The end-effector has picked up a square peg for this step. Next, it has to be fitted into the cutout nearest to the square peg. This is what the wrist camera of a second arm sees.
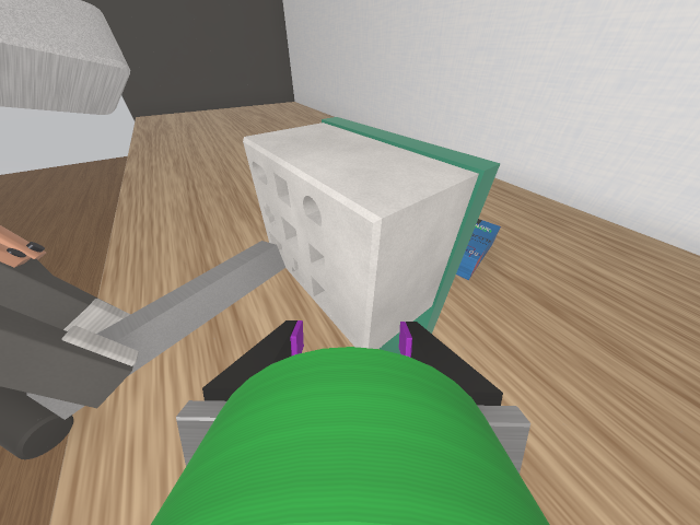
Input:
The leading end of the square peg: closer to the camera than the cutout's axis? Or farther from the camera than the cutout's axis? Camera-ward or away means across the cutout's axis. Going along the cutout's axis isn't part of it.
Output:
farther

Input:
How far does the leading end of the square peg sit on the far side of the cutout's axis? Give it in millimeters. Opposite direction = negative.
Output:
4

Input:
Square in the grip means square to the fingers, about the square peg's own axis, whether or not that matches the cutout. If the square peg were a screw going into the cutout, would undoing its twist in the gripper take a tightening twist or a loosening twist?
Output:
It would take a loosening twist of 7.8 degrees.

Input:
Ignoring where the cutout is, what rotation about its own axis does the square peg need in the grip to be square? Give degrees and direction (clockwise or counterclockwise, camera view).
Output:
7.8° counterclockwise

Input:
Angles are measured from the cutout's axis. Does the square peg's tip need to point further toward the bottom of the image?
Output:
Yes

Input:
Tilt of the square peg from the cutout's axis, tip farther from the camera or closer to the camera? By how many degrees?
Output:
farther, 10.2 degrees

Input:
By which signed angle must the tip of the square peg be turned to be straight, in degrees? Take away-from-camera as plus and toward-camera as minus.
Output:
-10.2°

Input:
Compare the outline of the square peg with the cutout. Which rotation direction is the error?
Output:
Counterclockwise

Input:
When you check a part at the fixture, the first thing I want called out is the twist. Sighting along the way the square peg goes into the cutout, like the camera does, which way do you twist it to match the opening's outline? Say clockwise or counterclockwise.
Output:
clockwise

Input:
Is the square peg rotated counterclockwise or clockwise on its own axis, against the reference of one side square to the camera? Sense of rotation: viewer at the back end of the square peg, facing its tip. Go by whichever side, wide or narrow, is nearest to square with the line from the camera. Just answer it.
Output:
clockwise

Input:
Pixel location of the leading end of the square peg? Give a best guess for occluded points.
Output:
[273, 253]

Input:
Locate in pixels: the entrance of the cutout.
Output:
[290, 235]

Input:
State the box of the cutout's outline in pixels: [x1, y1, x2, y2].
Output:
[281, 216, 299, 253]

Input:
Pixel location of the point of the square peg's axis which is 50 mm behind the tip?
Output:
[179, 312]

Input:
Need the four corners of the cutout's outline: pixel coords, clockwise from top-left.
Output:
[281, 216], [295, 229], [299, 253], [286, 240]

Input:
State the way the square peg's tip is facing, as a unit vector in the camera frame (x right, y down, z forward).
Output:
[0.63, -0.51, 0.59]

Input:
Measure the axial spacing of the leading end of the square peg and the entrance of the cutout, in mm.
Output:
12 mm

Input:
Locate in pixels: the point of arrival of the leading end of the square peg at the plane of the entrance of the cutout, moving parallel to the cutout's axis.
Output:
[292, 245]
